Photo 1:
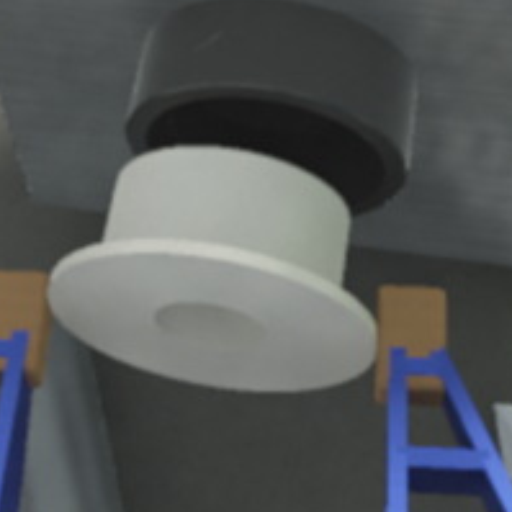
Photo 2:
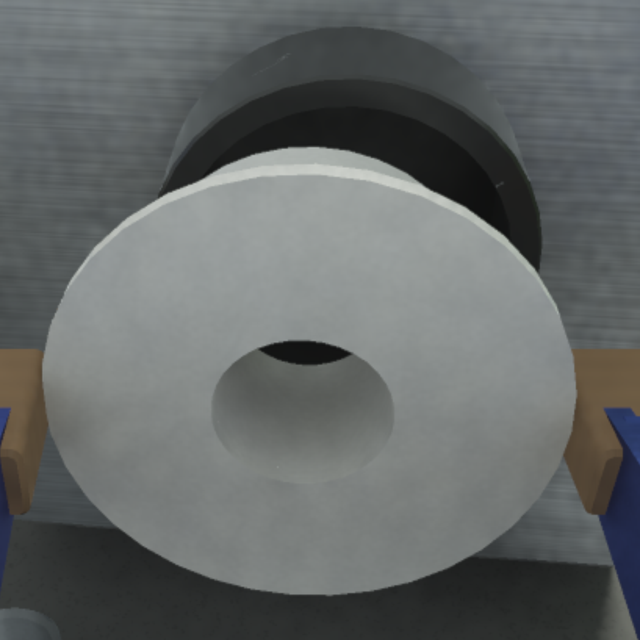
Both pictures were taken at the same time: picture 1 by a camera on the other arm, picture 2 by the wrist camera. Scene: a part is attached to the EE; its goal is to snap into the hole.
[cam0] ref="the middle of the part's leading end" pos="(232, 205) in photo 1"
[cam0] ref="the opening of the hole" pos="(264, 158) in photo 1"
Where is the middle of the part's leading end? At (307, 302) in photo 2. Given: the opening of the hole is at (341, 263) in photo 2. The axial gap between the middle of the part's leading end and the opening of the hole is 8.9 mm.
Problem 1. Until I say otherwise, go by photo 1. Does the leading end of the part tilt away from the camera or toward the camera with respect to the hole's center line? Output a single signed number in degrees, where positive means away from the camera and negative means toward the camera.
+1
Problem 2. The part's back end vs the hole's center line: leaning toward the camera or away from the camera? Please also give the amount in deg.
1 degree toward
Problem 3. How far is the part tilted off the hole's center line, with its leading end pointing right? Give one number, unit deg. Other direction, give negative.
0
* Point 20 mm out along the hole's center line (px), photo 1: (244, 273)
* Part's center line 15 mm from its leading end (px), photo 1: (216, 293)
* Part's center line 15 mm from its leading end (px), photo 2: (303, 382)
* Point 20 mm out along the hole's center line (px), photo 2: (341, 362)
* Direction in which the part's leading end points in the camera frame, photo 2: [0.10, -0.56, 0.82]
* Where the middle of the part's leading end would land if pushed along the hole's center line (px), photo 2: (309, 261)
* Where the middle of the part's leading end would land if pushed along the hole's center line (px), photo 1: (241, 155)
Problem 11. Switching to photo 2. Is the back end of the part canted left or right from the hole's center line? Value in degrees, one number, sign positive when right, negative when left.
0
